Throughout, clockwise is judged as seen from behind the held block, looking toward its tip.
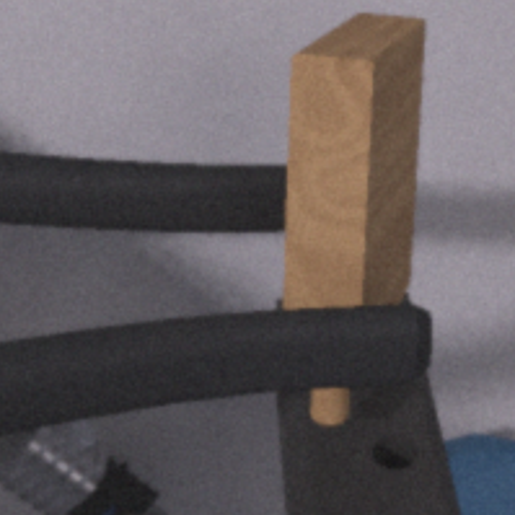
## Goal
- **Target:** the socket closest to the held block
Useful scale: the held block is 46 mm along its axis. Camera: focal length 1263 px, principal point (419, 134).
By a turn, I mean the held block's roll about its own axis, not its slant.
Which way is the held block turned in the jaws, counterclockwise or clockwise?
clockwise
